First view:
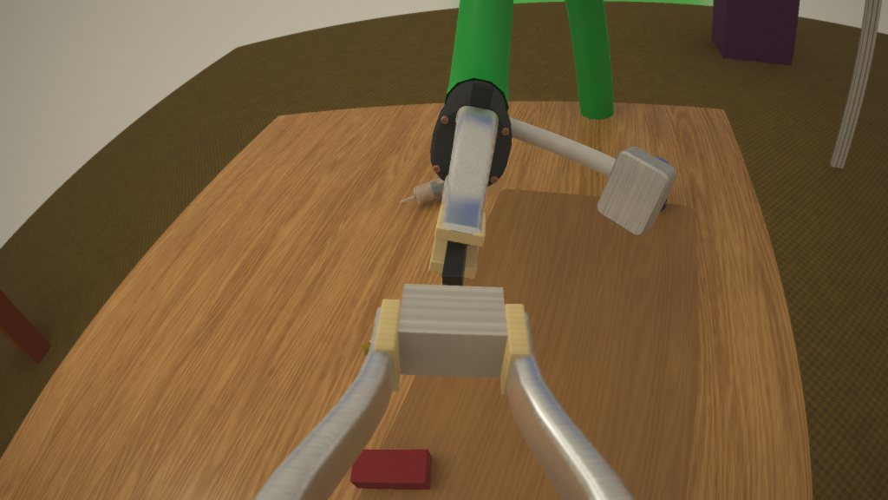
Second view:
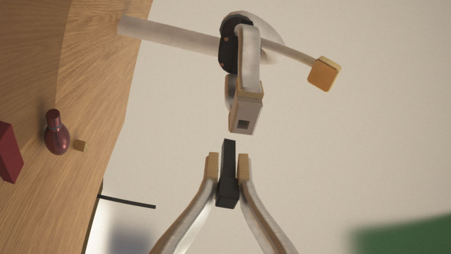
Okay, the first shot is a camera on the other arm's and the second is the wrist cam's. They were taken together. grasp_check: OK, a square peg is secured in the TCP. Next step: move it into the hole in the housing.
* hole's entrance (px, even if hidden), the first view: [441, 306]
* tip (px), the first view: [452, 283]
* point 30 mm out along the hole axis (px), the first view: [443, 251]
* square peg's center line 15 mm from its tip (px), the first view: [455, 260]
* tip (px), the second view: [228, 143]
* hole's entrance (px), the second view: [243, 124]
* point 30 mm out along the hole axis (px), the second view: [245, 153]
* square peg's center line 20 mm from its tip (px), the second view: [228, 164]
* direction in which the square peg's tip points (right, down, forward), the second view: [0.02, -0.60, 0.80]
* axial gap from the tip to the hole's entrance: 25.9 mm
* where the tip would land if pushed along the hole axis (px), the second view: [228, 118]
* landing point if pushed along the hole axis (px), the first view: [451, 332]

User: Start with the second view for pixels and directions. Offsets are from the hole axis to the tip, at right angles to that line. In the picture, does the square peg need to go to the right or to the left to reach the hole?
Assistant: It needs to go to the right.

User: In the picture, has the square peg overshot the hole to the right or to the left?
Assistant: It has overshot to the left.

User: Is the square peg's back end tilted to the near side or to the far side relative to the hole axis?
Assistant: near side

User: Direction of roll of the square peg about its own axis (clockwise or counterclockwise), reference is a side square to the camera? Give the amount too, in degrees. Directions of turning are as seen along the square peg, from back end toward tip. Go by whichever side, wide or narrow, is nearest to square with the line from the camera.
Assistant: Unclear from this view: probably between 21.0° clockwise and 11.0° counterclockwise. I'd look again from closer, or from another side.

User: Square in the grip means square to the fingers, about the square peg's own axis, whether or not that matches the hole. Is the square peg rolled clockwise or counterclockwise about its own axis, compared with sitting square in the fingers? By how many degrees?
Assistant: clockwise, 11.6°

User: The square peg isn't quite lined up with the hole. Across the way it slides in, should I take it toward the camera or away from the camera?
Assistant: away

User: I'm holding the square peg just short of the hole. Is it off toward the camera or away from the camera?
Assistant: It's off toward the camera.

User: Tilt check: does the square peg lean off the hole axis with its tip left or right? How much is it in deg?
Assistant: right, 0.8°

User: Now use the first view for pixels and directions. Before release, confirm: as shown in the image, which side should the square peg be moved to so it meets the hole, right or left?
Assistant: Left

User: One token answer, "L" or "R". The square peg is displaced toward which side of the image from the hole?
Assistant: R

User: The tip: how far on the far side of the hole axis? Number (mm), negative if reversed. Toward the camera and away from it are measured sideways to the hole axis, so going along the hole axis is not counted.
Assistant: 12.3
